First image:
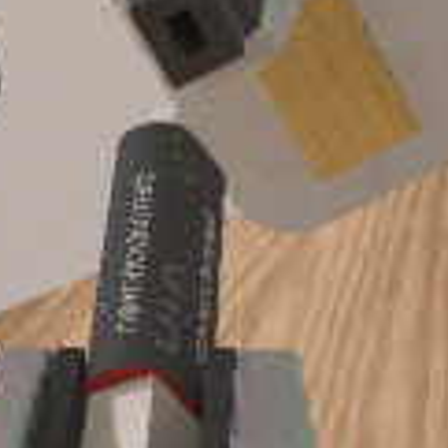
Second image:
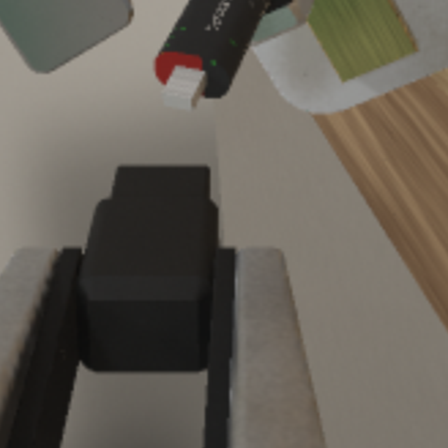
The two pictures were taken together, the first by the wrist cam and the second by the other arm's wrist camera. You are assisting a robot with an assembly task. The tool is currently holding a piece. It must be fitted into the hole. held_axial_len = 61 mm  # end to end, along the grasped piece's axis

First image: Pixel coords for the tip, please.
(176,118)
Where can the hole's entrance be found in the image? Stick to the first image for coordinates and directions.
(186,32)
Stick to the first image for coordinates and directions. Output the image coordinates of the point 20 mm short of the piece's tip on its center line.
(160,280)
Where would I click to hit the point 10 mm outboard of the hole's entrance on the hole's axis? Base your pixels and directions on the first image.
(182,67)
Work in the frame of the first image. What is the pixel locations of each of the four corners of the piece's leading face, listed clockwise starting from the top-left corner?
(153,107), (176,99), (199,128), (177,137)
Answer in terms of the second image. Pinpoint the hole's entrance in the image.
(164,196)
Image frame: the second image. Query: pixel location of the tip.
(177,102)
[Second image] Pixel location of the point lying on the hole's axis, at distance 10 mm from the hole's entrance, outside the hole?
(171,151)
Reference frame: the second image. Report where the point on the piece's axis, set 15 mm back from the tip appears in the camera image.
(209,40)
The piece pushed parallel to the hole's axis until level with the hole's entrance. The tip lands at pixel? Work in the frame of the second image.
(163,196)
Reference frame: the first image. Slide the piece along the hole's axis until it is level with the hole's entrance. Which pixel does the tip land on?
(185,31)
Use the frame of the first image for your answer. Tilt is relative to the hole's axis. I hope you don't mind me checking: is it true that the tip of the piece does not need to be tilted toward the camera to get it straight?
Yes
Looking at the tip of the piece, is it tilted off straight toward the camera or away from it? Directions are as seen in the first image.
Toward
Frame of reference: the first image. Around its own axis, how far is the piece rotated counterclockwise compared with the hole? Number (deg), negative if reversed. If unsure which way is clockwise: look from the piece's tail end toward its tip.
0
